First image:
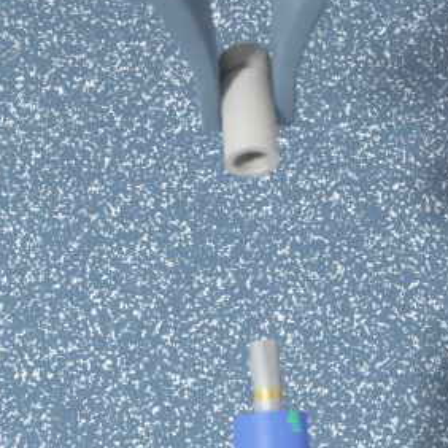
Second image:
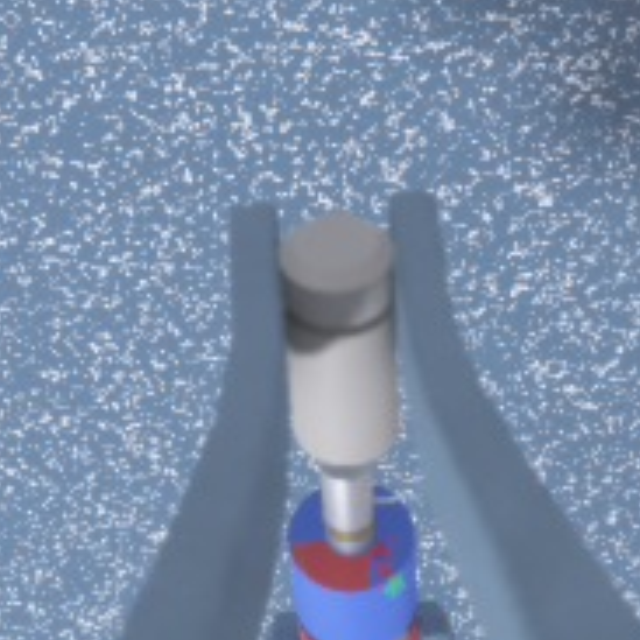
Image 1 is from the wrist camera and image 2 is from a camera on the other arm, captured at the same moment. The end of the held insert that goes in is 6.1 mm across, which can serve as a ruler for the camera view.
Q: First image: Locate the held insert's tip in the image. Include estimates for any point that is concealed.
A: (263, 342)

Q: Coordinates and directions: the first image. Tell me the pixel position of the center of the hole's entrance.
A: (252, 162)

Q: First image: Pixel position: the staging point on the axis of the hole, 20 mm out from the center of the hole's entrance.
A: (259, 258)

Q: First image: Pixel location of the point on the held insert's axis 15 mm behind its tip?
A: (269, 412)

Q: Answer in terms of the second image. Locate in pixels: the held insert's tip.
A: (344, 460)

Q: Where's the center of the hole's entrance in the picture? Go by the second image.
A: (347, 425)

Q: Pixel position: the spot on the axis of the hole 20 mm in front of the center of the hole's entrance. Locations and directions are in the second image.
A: (355, 557)

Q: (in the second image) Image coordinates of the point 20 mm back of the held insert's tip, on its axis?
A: (352, 553)

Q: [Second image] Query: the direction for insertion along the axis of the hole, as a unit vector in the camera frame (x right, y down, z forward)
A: [-0.07, -0.79, -0.61]

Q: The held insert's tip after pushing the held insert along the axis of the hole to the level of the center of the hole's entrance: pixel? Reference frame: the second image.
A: (332, 276)

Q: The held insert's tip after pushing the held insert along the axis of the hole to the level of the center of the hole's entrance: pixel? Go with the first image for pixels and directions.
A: (254, 217)

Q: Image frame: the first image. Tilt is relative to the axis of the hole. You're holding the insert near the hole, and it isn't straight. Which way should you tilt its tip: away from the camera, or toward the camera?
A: away

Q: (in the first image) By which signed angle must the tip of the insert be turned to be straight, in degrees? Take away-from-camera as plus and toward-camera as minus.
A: +7°

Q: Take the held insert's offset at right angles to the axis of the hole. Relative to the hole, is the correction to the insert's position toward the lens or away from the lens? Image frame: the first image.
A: Toward the lens

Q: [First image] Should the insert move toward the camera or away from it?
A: toward
